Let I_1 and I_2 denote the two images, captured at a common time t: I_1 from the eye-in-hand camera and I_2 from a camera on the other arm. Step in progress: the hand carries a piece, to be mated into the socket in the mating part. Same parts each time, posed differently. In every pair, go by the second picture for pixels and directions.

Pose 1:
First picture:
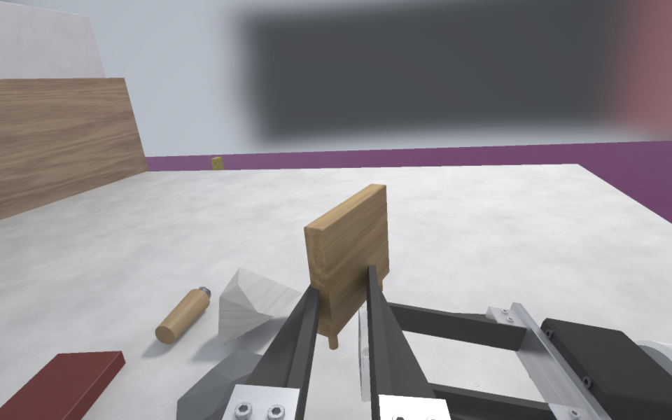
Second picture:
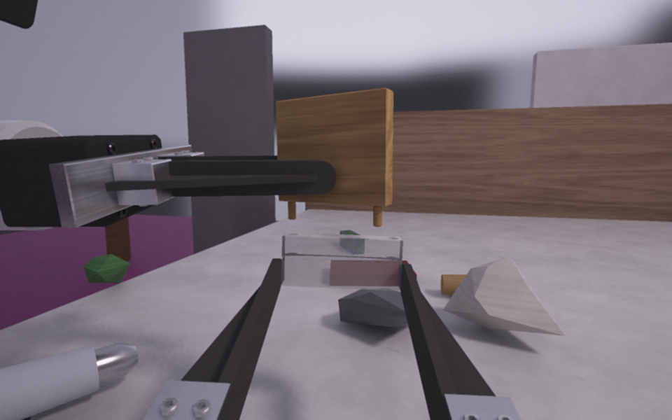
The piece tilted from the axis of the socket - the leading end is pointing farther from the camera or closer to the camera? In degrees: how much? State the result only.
0.0°
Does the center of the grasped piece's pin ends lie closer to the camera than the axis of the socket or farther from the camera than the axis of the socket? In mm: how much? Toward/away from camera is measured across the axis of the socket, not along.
farther, 3.7 mm
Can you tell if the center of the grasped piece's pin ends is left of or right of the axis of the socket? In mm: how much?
left, 5.2 mm
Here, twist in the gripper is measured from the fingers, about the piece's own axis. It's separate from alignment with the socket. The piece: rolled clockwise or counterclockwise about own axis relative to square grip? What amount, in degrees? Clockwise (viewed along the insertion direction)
clockwise, 27.8°
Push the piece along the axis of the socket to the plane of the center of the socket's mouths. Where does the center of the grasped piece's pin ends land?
[331, 234]

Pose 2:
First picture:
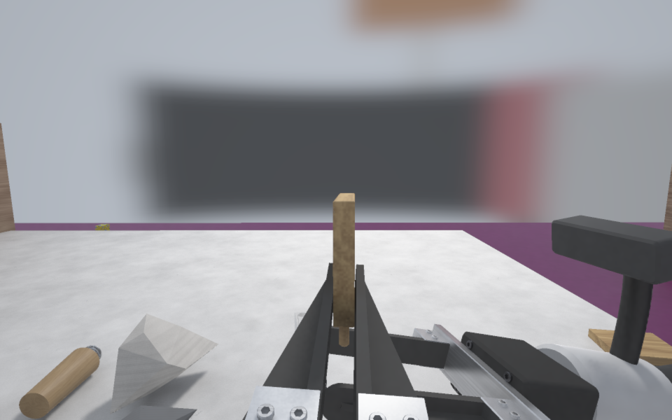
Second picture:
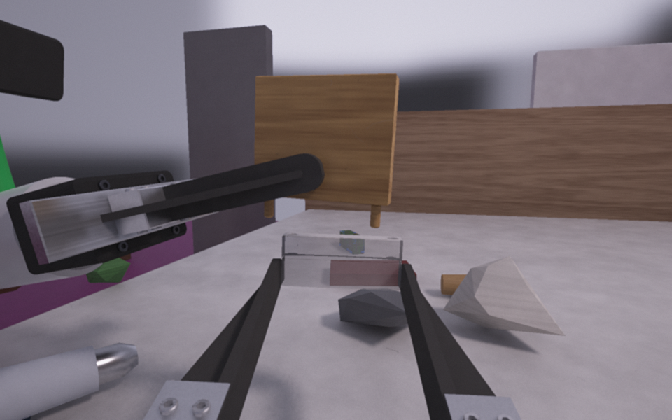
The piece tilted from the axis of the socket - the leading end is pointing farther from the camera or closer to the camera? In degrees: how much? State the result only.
farther, 0.9°
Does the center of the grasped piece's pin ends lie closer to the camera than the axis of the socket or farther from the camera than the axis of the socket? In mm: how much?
closer, 16.3 mm
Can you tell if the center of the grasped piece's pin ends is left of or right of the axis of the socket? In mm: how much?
left, 10.4 mm
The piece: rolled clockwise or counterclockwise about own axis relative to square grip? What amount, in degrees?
clockwise, 0.5°
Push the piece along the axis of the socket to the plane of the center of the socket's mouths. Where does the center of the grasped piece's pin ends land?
[318, 242]

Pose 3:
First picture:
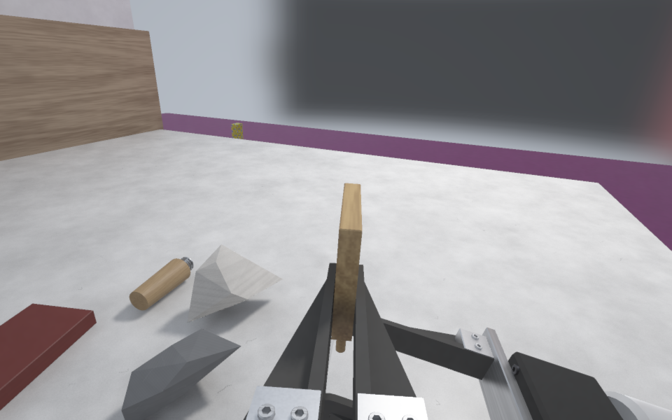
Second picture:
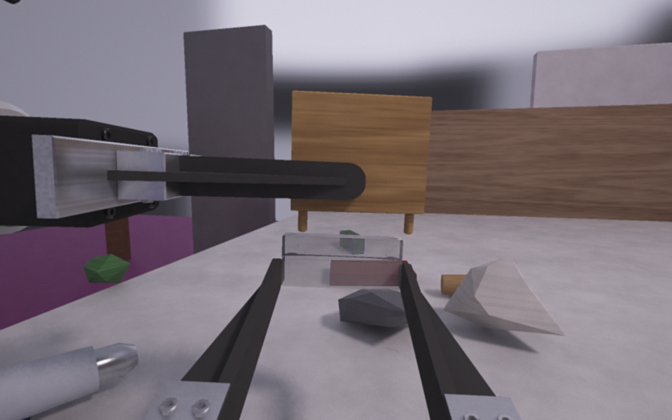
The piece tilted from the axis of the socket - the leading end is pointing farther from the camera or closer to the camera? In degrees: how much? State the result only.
farther, 1.4°
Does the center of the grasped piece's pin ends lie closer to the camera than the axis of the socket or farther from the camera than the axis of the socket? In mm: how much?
closer, 9.0 mm
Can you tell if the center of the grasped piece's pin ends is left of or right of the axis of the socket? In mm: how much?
right, 5.9 mm
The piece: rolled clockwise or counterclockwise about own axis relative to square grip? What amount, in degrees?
0.0°
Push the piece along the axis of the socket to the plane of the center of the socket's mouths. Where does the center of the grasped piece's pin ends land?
[355, 240]

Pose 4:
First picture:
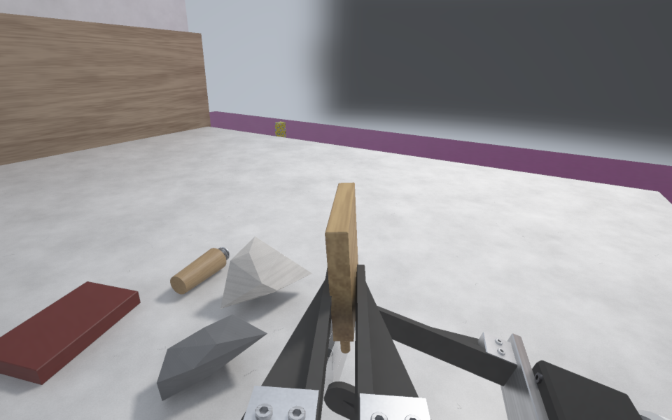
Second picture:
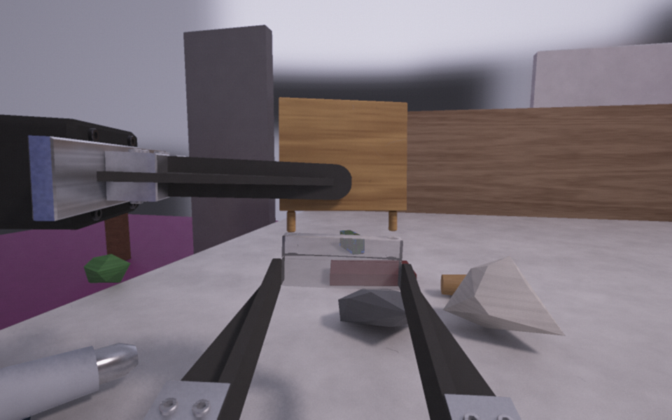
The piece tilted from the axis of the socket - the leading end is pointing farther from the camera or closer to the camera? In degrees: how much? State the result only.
closer, 5.2°
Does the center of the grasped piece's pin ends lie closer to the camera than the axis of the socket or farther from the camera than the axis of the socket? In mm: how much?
closer, 4.1 mm
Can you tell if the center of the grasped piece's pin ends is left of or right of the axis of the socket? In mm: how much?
right, 0.1 mm
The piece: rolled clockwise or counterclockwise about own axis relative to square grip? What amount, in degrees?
clockwise, 2.0°
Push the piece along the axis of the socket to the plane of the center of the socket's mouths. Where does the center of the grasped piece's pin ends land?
[342, 237]

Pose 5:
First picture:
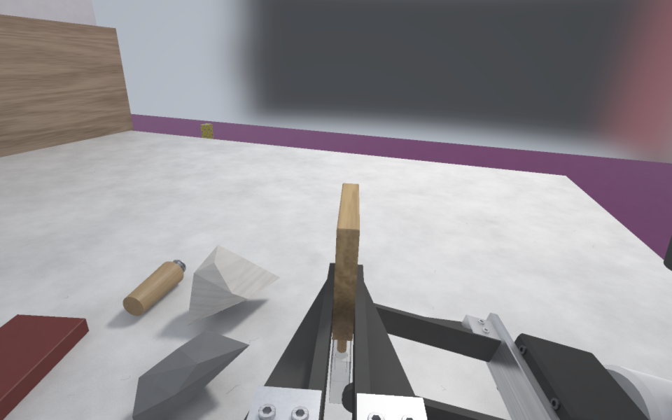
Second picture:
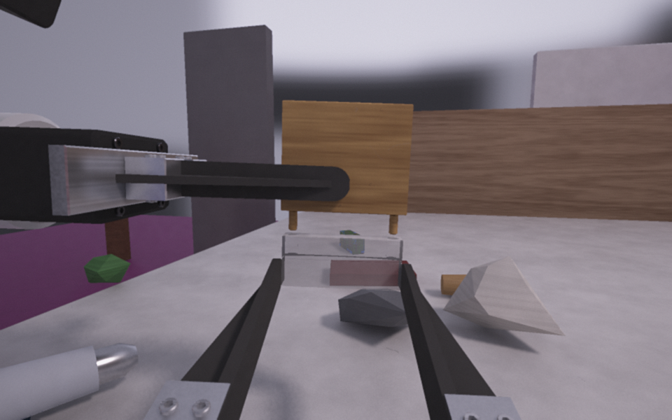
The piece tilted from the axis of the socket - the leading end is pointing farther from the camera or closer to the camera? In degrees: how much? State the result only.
0.0°
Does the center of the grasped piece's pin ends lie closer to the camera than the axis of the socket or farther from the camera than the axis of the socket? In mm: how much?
0.0 mm
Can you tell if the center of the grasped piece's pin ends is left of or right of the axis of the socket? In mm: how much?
0.0 mm
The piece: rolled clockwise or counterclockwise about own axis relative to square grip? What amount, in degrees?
0.0°
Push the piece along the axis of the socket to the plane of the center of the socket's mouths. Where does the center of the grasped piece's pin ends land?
[342, 236]
